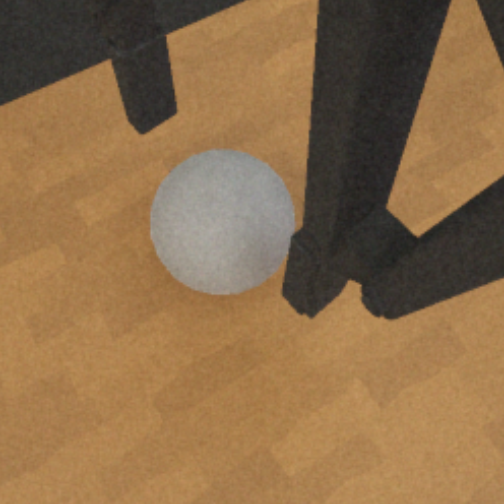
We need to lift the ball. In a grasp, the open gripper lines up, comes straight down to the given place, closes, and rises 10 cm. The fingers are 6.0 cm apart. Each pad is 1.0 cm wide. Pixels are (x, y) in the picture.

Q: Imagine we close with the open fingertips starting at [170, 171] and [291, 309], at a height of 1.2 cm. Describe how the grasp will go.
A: It's held firmly, and lifts cleanly.
